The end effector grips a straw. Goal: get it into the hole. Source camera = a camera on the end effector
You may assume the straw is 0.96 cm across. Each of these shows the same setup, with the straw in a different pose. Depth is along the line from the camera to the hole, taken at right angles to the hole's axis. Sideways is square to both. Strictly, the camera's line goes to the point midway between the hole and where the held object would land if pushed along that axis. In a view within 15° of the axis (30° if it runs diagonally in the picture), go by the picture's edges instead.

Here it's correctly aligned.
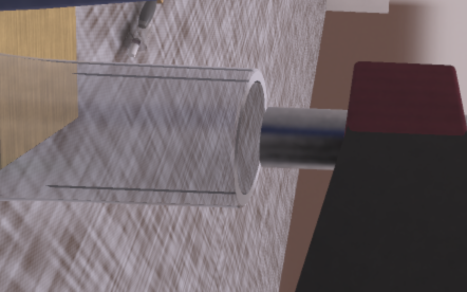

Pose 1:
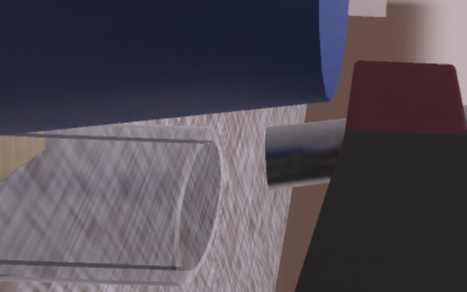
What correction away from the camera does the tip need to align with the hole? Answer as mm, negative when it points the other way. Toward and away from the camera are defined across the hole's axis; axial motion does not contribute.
-2

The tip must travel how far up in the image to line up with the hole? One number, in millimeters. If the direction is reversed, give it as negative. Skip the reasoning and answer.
-7
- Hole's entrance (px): (202, 202)
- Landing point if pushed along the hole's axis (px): (213, 155)
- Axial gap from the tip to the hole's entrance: 9 mm

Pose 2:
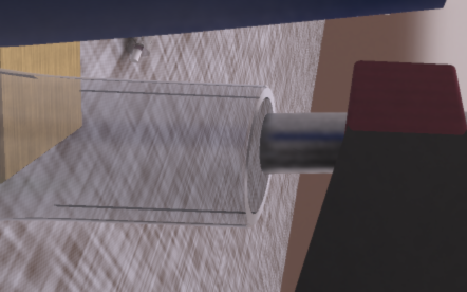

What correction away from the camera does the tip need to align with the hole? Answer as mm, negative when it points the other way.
-1

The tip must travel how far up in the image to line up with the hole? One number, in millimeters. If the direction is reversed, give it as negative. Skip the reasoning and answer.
-2
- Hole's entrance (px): (261, 153)
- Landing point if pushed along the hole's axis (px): (264, 142)
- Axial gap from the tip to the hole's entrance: 0 mm

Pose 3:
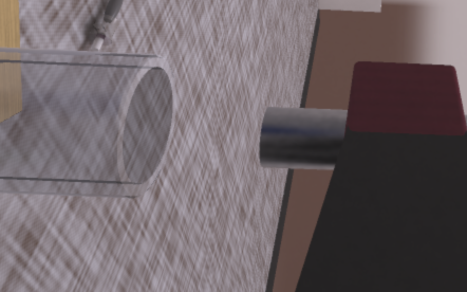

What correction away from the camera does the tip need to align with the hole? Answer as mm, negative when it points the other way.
-3

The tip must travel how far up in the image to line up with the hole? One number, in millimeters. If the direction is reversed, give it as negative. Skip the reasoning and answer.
1
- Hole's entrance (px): (150, 124)
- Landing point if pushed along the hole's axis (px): (157, 131)
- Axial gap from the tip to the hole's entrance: 18 mm

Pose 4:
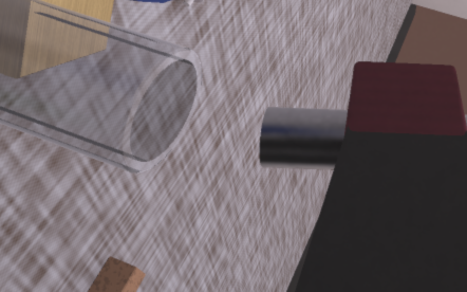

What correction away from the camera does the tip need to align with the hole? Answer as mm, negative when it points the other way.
2

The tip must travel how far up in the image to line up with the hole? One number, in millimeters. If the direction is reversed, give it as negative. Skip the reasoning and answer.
-1
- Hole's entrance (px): (166, 109)
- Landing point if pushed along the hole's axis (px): (165, 101)
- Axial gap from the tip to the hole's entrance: 19 mm

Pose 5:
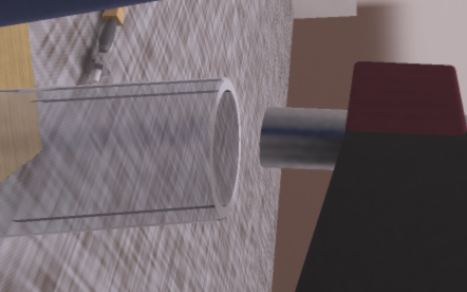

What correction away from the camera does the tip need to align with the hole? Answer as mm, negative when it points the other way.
-1

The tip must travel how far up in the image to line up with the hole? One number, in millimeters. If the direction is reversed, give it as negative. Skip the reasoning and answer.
-1
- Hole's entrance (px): (227, 146)
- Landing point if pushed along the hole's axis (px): (229, 138)
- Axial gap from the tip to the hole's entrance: 6 mm

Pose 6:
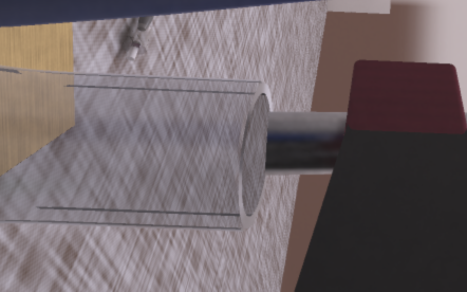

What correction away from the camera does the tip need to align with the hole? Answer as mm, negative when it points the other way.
-2

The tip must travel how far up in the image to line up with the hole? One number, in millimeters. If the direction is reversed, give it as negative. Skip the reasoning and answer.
-2
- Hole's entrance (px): (257, 152)
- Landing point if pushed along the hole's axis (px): (261, 142)
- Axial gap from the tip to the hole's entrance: 1 mm

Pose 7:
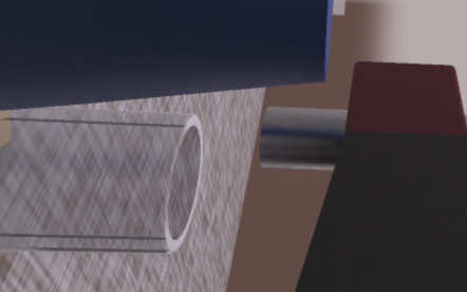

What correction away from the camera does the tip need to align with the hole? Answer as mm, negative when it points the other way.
6

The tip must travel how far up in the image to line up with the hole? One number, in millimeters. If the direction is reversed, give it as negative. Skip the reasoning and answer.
-7
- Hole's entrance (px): (185, 180)
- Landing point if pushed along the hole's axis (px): (184, 133)
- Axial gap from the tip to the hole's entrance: 13 mm
